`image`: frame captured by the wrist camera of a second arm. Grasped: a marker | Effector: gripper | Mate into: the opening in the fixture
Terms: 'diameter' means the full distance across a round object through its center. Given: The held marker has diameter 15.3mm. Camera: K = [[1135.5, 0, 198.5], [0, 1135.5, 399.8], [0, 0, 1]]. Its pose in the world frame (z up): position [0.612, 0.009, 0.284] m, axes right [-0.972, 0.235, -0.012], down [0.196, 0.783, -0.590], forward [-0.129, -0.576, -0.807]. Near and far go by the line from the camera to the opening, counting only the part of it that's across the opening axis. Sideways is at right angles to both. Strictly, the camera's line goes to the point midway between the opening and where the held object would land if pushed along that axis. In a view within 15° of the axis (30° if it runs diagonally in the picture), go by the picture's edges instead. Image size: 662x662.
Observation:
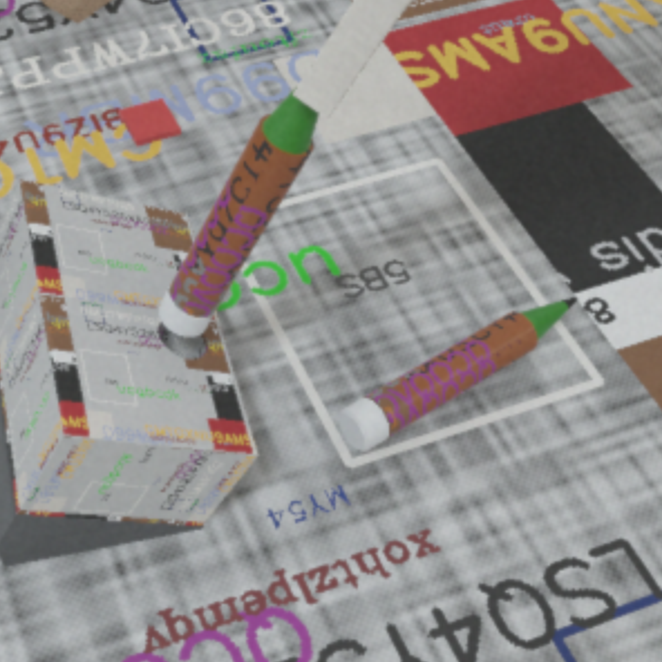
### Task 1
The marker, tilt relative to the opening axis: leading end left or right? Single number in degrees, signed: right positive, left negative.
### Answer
+2

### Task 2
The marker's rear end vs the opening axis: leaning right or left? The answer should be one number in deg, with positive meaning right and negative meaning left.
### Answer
-2

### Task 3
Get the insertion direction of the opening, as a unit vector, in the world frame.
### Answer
[0.45, -0.01, -0.89]
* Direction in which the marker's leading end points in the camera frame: [-0.37, 0.57, 0.74]

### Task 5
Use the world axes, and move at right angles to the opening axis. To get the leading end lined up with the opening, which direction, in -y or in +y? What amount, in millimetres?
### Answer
1.1 mm +y

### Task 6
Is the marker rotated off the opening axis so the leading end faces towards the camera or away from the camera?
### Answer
Away

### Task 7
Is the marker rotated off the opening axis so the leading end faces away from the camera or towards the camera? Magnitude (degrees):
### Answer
5° away
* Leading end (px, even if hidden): (181, 318)
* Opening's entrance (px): (182, 337)

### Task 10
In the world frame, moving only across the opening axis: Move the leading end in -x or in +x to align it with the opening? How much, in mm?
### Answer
3.1 mm -x
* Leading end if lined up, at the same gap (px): (192, 322)

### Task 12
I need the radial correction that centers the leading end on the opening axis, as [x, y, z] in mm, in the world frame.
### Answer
[-3.1, 1.1, -1.6]
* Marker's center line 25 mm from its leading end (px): (213, 263)
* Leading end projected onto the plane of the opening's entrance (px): (171, 333)

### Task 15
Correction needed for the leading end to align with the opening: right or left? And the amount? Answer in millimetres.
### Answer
3.5 mm right
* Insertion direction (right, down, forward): [-0.43, 0.61, 0.67]
